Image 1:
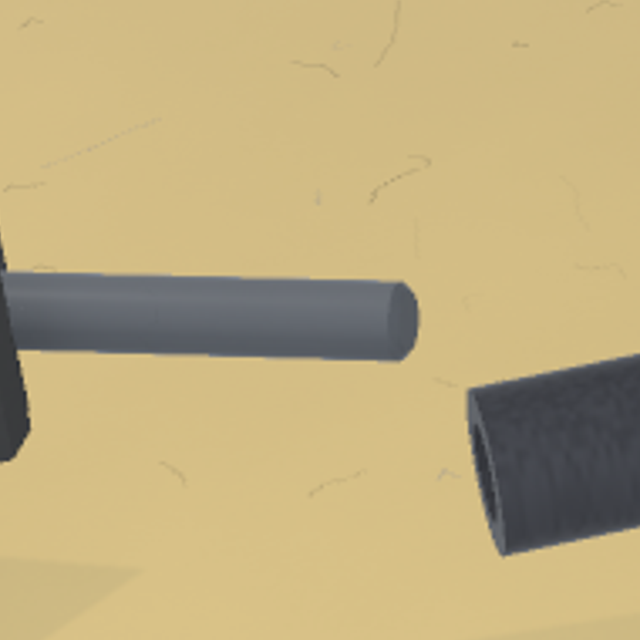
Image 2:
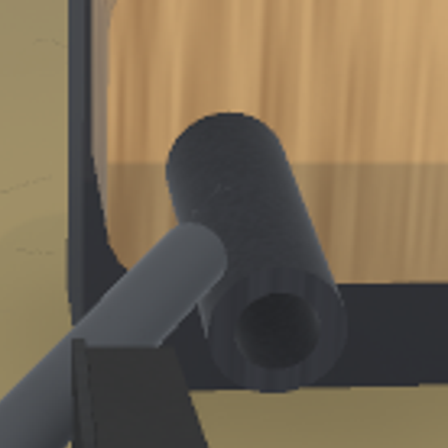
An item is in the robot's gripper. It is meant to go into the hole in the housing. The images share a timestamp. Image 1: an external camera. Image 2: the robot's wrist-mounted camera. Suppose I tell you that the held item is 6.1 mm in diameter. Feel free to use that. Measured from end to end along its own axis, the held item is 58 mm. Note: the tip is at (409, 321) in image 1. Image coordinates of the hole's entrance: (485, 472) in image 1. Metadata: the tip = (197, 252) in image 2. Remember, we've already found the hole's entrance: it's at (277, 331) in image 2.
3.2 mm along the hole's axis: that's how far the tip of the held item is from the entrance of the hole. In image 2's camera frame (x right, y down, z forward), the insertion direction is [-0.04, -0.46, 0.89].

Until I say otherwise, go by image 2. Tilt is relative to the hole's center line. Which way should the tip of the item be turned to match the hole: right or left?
Left

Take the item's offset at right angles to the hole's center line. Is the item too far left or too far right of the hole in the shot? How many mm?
Left, 4.9 mm

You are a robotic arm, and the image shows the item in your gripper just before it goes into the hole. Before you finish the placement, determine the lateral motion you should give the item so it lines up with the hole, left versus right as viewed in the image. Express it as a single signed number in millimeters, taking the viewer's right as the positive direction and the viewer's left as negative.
+4.9 mm

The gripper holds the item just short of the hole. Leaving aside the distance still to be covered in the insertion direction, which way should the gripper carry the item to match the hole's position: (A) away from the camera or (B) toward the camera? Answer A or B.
A

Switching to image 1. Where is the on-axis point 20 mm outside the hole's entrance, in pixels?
(221, 528)

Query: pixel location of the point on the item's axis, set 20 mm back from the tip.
(161, 314)

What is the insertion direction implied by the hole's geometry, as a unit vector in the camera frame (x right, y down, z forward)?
[0.97, -0.19, 0.18]

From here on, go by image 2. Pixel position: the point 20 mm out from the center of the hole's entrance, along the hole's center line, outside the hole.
(310, 434)

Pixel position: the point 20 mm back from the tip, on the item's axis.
(108, 345)

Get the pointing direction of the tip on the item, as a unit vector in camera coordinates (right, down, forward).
[0.42, -0.43, 0.80]

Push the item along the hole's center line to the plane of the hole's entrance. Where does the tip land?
(193, 238)

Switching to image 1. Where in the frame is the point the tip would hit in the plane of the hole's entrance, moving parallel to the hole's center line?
(450, 313)

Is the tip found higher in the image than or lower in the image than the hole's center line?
Higher

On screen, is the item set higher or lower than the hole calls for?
higher
